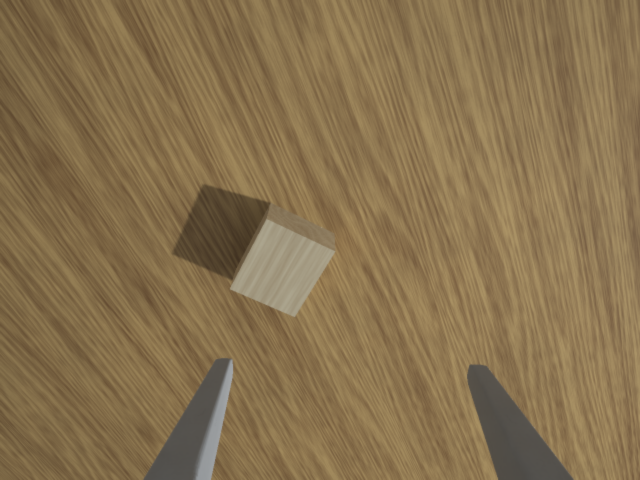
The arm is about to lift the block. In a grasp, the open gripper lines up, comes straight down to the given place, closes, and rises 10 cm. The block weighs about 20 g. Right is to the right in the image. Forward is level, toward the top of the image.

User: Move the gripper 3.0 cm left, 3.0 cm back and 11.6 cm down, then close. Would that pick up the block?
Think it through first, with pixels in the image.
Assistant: Open fingertips: (217, 255) and (342, 258)
Their height above the table: 0.7 cm
Way in: clear.
The fingers overlap it by 1.2 cm from their tips.
Width at the pads: 4.4 cm
Once gripped, the pads press on it about 25° from head-on.
Weight: about 20 g
Center of mass: (282, 260), 0.1 cm horizontally from the middle of where it's gripped
The pads can hold that.
Answer: Yes.
